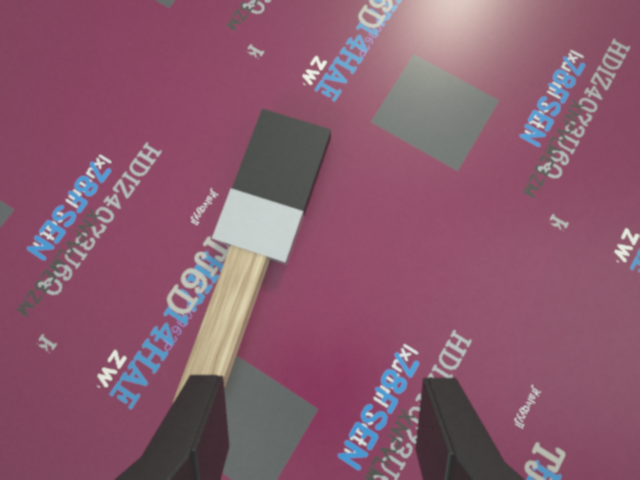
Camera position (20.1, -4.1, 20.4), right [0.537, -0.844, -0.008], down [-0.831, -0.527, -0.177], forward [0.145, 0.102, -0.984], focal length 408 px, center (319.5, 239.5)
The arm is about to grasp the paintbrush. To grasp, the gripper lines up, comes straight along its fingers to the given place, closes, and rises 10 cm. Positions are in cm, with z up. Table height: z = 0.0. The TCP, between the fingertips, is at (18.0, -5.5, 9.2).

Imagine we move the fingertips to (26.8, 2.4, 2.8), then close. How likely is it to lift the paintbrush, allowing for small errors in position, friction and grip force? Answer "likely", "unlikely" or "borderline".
unlikely

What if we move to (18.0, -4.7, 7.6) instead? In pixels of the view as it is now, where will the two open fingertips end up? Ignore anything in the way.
(219, 385) and (385, 387)

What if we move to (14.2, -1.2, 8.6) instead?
(25, 438) and (207, 441)

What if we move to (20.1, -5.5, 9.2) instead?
(271, 341) and (458, 343)

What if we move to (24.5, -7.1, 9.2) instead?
(407, 236) and (586, 237)
